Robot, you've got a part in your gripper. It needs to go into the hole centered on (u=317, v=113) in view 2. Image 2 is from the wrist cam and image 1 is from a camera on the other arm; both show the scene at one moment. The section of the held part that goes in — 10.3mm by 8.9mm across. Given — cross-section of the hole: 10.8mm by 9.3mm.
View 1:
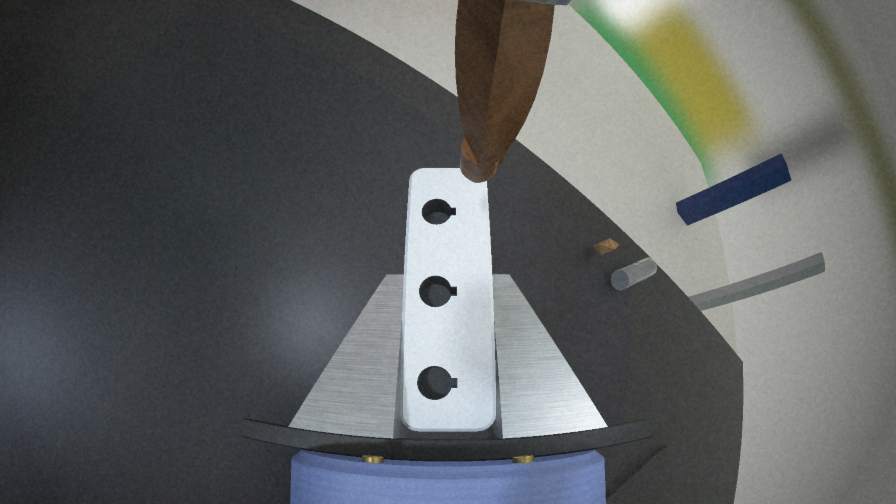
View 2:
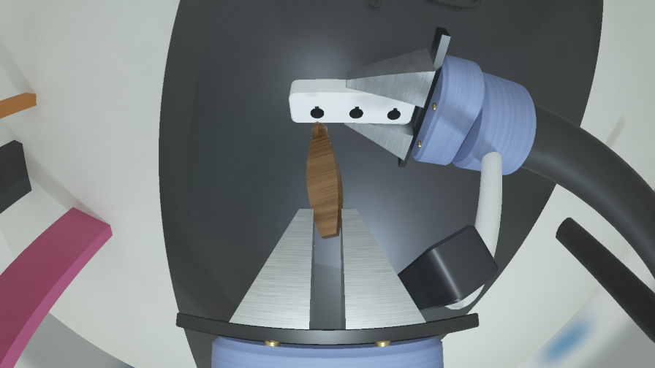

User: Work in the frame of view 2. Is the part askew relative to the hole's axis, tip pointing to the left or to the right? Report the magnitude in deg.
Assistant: 5 deg left
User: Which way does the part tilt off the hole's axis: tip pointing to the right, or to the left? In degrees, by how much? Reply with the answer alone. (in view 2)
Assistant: 5 deg left
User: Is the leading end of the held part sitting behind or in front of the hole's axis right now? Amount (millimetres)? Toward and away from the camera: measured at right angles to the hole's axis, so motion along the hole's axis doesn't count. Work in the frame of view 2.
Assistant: 10.9 mm in front
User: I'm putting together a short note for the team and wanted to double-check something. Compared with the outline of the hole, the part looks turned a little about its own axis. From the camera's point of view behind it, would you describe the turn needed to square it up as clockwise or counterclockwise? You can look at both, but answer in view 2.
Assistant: Clockwise
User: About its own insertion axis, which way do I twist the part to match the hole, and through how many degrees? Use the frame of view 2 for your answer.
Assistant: Clockwise, through 20 degrees.
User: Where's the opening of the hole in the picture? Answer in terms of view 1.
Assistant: (436, 211)
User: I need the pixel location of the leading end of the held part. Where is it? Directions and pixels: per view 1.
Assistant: (476, 173)
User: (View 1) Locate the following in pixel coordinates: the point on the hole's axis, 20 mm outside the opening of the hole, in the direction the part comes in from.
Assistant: (434, 173)
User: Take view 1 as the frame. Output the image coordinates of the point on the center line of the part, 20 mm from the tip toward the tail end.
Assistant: (485, 123)
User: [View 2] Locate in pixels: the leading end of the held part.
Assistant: (319, 125)
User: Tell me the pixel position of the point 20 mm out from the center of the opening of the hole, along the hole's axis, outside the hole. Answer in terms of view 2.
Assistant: (316, 135)
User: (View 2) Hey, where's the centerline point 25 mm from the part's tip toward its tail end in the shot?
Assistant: (322, 160)
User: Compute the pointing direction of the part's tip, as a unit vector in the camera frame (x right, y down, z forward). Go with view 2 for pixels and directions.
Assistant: [-0.09, -0.83, 0.55]
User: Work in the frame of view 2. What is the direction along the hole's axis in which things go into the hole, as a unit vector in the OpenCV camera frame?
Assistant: [0.00, -0.84, 0.54]
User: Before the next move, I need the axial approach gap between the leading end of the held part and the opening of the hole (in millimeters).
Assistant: 23.0
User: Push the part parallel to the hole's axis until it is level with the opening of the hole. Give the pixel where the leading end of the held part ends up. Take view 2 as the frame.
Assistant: (320, 100)
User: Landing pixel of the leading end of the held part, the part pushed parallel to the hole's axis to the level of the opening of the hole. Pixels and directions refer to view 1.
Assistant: (471, 217)
